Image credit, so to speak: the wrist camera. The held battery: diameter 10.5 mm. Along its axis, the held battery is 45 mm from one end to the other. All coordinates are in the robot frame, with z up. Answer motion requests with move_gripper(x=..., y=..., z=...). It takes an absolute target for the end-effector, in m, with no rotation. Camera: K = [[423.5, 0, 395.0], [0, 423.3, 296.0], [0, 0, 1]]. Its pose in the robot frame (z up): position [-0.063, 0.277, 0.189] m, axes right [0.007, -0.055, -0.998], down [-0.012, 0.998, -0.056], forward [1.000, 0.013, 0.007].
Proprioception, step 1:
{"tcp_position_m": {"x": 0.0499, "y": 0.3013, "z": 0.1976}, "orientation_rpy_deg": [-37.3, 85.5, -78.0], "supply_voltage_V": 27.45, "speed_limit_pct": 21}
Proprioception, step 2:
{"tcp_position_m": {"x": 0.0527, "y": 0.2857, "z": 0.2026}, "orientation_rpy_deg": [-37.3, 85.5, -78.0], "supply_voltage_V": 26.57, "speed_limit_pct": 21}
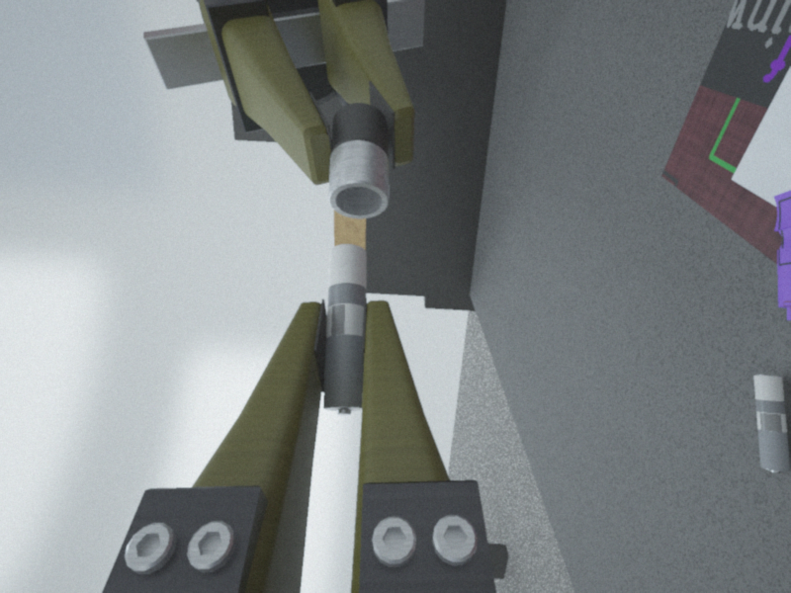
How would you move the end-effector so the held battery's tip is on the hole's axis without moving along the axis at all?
move_gripper(x=0.0328, y=0.2757, z=0.1982)
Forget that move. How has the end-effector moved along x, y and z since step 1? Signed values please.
{"x": 0.0028, "y": -0.0156, "z": 0.0050}
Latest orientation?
[-37.3, 85.5, -78.0]
